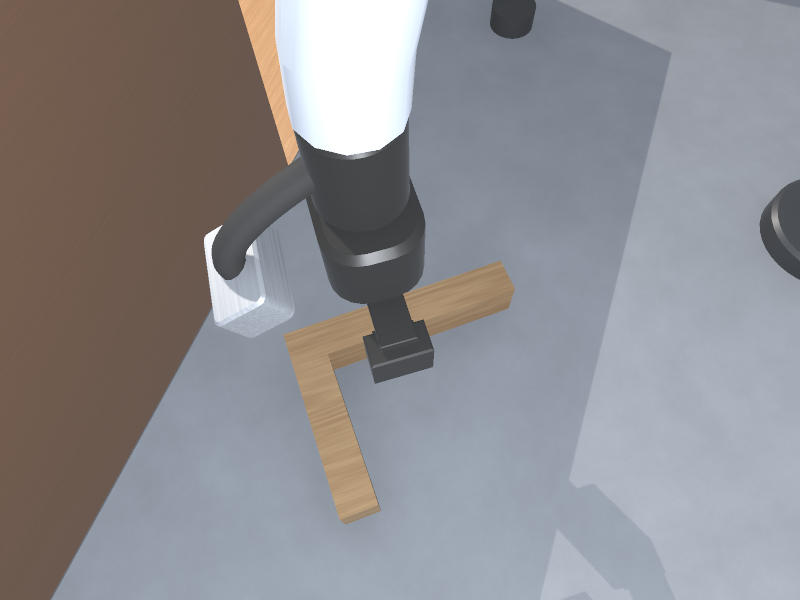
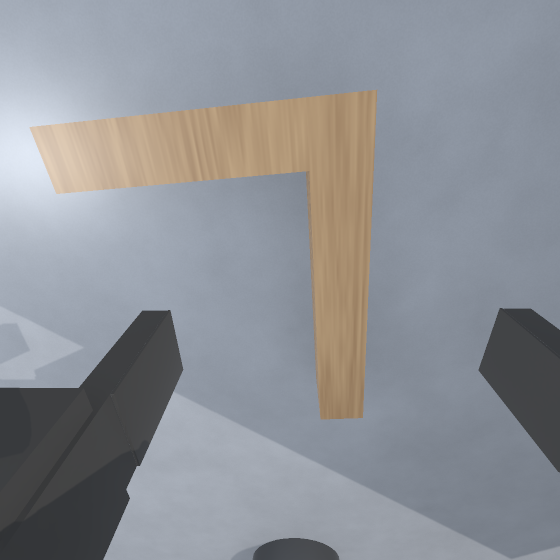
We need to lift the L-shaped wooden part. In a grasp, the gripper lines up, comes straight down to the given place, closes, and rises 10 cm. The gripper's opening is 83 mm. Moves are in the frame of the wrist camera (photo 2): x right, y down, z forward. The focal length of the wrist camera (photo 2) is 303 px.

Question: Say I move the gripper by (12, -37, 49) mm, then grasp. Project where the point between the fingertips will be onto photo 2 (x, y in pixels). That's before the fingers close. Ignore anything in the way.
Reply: (337, 232)

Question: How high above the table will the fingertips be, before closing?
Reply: 27 mm

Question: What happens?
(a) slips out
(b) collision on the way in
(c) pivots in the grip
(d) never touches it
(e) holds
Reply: e
